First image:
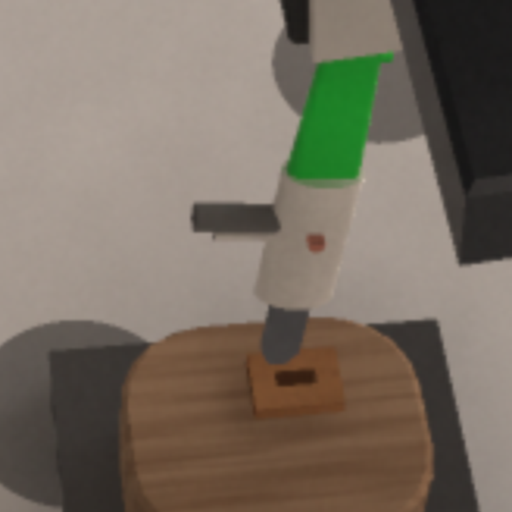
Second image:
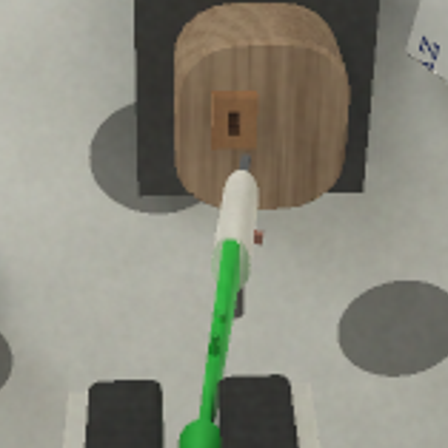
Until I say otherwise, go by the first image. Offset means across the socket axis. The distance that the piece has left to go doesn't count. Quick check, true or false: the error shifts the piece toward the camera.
True
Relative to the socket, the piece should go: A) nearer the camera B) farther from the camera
B
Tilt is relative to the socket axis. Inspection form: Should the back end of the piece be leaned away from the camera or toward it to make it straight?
The back end should be leaned 10.7° toward the camera.
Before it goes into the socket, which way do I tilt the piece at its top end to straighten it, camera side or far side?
Camera side
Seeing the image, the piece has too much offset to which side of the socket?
The left
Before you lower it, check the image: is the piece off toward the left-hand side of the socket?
Yes
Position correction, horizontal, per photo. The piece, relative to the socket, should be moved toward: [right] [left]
Right
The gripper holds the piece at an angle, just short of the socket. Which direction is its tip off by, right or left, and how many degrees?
Left, 5.0 degrees
